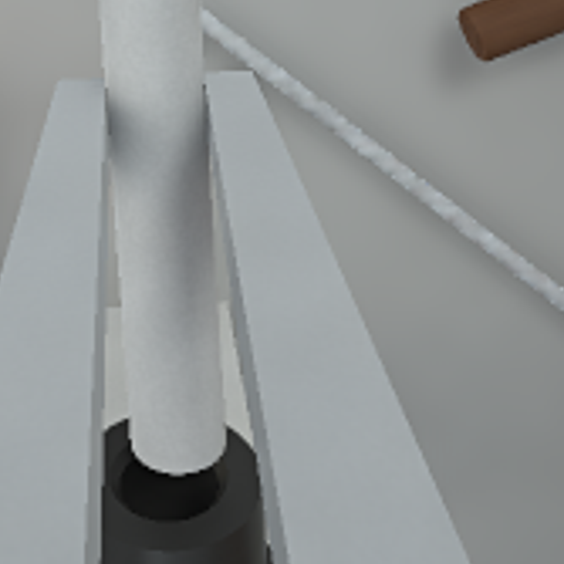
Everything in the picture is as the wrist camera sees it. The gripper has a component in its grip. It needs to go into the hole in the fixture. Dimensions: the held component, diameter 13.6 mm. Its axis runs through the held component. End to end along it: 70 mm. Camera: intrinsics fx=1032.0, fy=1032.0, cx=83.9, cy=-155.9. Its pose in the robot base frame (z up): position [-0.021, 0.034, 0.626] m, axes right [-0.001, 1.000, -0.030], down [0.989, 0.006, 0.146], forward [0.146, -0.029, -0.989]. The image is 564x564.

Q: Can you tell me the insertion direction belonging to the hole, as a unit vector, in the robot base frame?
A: [1.00, 0.07, 0.00]

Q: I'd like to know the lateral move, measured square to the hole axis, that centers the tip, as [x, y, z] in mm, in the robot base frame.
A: [0.1, -1.8, -0.1]

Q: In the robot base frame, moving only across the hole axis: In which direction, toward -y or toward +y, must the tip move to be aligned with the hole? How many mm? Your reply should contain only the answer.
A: -y, 2 mm
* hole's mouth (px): (168, 474)
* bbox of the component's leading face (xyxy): [131, 407, 226, 473]
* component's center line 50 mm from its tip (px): (156, 104)
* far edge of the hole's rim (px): (166, 439)
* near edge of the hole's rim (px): (170, 514)
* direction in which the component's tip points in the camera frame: [0.07, 0.99, 0.13]
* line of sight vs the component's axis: 52.3°
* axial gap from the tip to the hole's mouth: 6 mm
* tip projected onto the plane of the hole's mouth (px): (180, 474)
